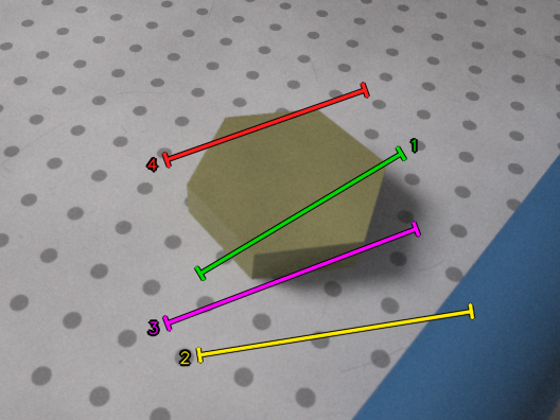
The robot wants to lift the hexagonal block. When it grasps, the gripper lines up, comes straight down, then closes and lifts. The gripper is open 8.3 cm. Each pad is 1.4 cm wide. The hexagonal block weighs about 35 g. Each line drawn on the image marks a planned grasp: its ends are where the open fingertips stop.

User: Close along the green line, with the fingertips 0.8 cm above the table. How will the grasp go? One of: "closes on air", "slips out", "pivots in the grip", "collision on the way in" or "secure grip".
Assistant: secure grip
